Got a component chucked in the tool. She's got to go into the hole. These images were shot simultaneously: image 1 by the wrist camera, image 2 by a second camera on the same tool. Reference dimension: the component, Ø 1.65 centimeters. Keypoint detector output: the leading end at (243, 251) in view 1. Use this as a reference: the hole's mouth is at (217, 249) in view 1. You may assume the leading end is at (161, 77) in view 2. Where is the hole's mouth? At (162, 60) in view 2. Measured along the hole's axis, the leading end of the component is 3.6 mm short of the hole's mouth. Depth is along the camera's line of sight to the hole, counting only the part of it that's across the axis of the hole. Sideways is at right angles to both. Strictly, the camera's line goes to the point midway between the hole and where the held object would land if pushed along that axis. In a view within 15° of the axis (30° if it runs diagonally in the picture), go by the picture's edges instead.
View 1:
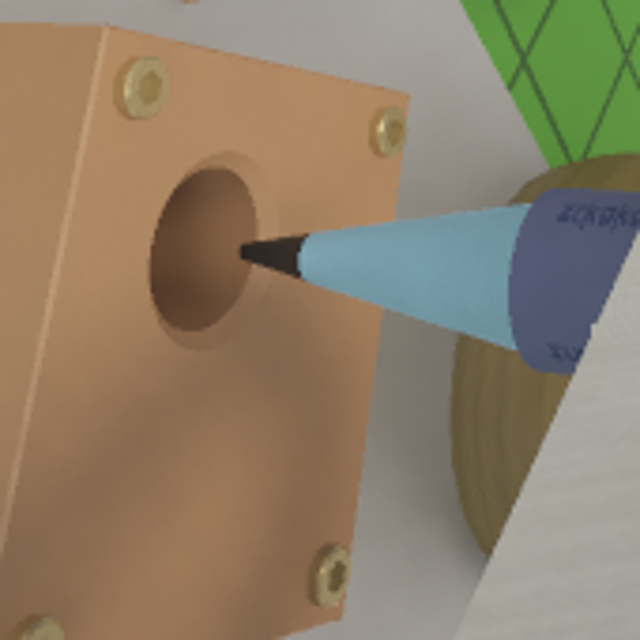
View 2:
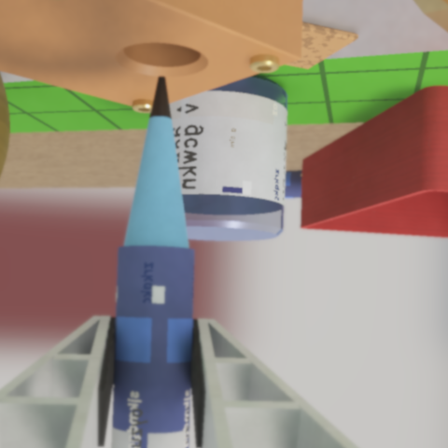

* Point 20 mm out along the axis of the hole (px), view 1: (370, 263)
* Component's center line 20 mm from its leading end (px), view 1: (398, 264)
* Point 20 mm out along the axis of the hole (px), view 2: (158, 151)
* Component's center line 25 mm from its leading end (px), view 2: (158, 190)
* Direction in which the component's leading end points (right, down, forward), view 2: [0.03, -1.00, 0.05]
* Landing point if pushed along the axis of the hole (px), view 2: (162, 60)
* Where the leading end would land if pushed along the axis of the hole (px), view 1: (217, 248)
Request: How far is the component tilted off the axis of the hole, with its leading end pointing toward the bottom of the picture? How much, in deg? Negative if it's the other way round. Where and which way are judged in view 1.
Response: 0
